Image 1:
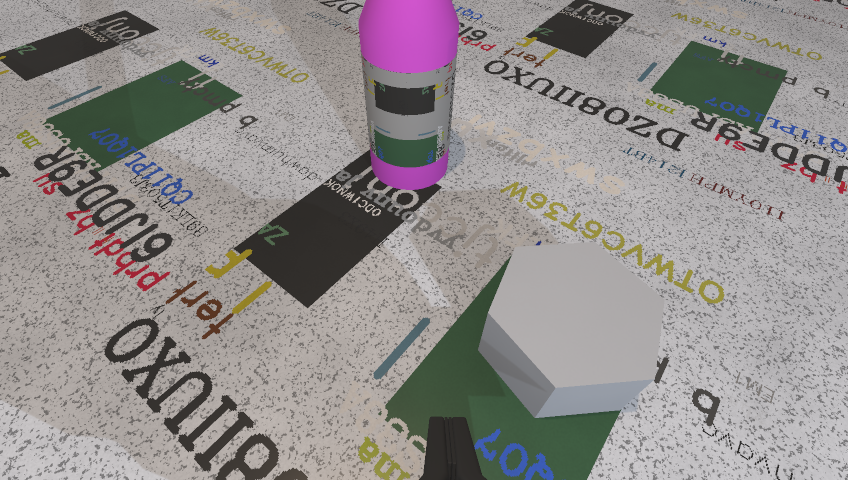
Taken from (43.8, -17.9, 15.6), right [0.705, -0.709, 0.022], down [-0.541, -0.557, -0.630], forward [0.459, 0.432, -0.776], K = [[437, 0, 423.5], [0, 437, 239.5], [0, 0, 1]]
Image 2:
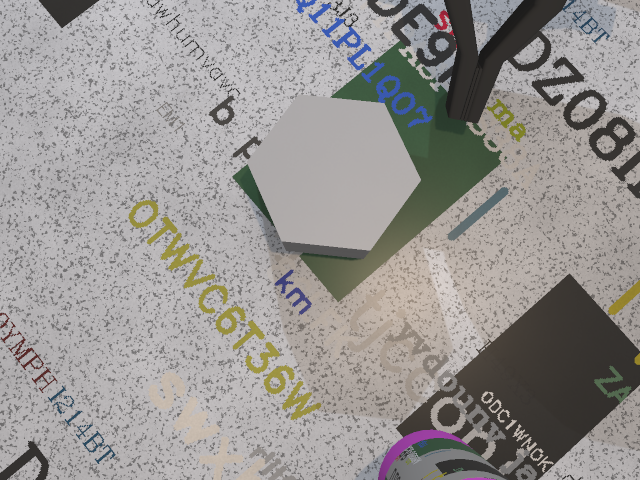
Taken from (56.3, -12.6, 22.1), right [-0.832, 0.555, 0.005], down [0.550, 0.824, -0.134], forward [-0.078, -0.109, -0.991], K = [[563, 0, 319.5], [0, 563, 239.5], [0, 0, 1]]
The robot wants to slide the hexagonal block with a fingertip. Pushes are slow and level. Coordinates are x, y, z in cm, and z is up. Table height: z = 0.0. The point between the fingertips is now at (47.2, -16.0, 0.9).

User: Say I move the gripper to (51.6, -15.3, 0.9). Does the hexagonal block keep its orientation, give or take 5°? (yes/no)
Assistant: no

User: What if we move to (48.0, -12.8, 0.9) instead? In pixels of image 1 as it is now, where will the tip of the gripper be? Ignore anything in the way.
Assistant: (395, 357)

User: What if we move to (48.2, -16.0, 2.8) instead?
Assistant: (473, 397)
